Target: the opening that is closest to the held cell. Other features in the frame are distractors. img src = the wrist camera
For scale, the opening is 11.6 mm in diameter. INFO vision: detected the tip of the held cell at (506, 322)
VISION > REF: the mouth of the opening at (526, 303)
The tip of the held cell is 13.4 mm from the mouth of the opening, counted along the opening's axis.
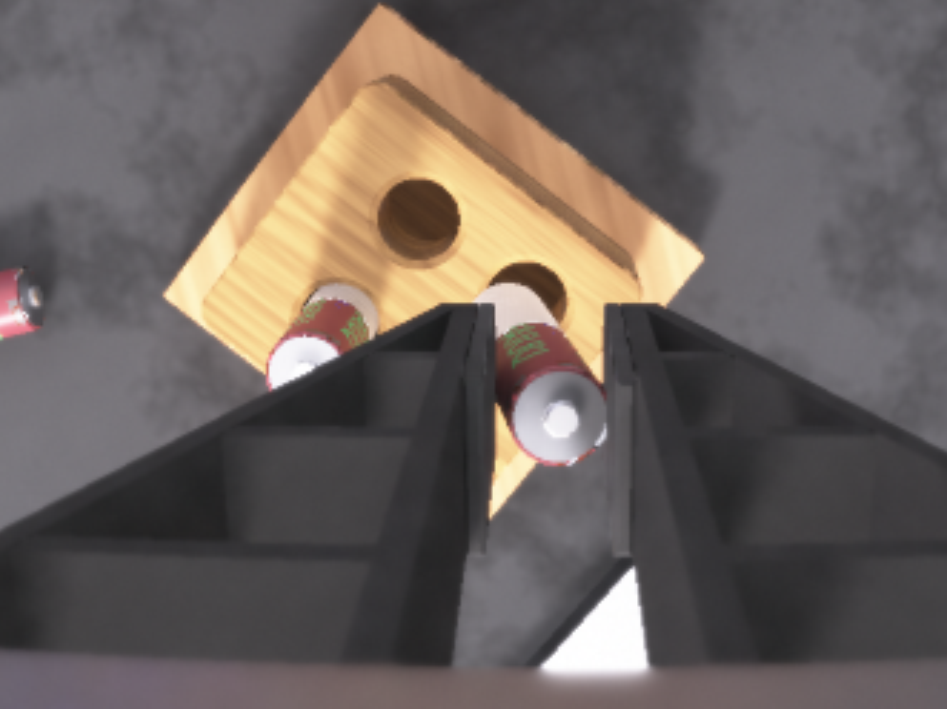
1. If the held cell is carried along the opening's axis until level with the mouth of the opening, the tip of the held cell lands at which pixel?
(509, 300)
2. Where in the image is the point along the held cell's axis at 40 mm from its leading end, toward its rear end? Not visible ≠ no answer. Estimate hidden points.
(554, 406)
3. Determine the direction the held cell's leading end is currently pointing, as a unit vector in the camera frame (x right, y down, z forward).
[-0.15, -0.19, 0.97]
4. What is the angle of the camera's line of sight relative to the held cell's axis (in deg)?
14°
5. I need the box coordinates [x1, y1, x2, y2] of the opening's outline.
[484, 262, 567, 343]
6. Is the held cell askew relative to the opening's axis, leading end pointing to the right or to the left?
left
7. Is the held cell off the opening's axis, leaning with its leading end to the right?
no
